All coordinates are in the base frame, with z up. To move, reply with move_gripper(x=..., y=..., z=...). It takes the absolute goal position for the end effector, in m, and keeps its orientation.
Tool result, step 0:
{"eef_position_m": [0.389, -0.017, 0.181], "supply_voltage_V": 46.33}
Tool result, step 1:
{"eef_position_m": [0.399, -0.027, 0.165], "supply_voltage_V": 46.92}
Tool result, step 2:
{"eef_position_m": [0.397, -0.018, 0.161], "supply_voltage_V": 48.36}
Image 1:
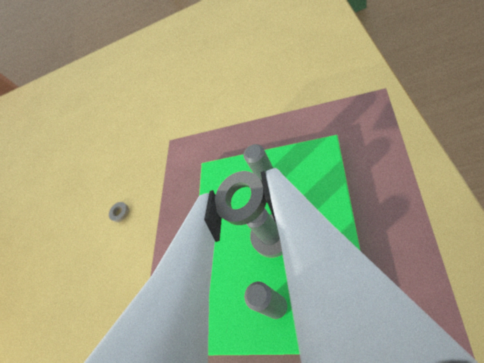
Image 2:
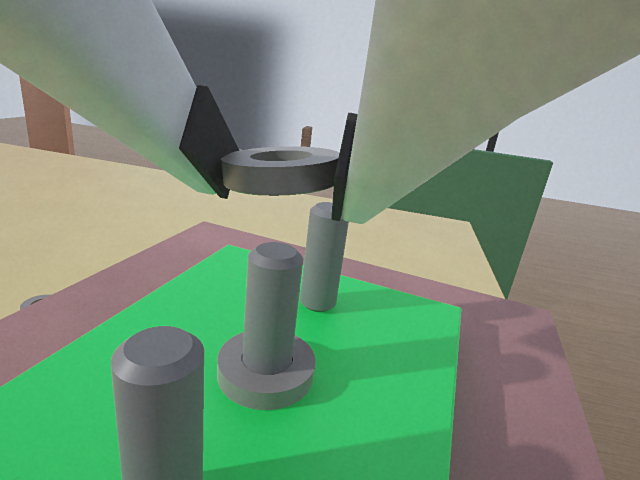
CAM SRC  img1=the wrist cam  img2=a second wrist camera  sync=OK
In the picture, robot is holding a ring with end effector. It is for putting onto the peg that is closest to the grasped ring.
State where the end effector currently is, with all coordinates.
[0.397, -0.018, 0.161]

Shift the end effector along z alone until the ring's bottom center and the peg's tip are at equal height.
move_gripper(x=0.397, y=-0.018, z=0.144)
